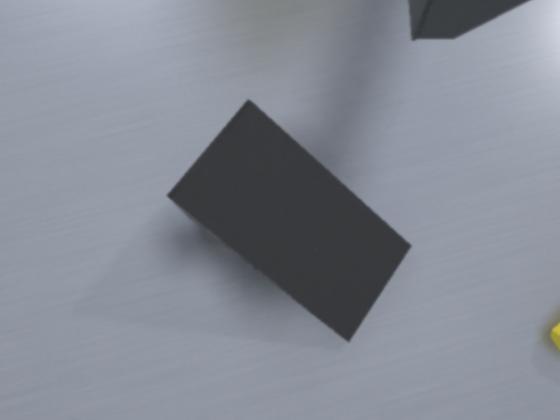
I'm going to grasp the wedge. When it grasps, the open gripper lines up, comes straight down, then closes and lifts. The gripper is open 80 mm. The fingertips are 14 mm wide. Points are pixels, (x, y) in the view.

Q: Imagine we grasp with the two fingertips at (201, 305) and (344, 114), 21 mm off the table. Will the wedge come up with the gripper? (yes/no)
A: yes
